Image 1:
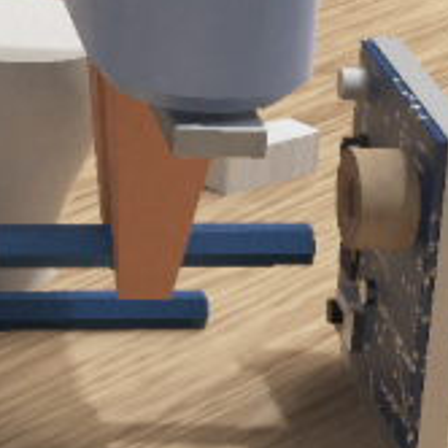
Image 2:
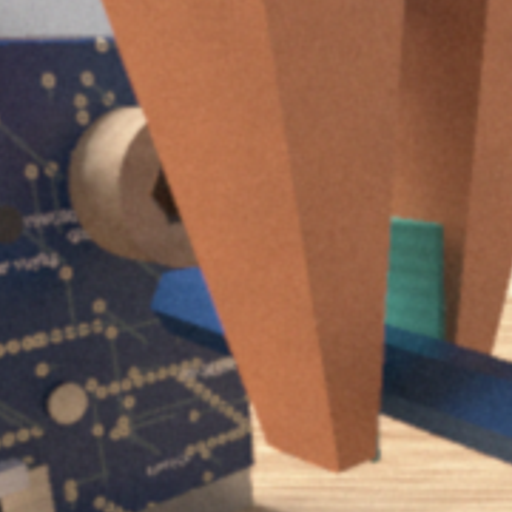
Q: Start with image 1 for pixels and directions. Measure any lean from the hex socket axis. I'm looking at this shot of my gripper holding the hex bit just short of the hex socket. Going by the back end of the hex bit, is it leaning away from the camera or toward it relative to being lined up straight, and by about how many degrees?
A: Away from the camera, 2°
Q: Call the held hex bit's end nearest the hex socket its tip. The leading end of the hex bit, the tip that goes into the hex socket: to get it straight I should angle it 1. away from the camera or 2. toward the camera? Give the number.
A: 1
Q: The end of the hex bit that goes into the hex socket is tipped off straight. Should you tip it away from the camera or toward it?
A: away
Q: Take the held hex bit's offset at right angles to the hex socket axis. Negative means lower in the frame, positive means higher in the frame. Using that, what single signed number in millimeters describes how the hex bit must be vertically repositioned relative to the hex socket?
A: +9.5 mm
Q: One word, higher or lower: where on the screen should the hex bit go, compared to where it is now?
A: higher
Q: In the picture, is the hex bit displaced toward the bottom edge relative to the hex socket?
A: Yes
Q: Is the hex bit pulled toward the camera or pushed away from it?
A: pushed
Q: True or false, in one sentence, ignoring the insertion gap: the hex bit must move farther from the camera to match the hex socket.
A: False, it must not move farther from the camera.
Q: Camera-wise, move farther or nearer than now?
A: Nearer
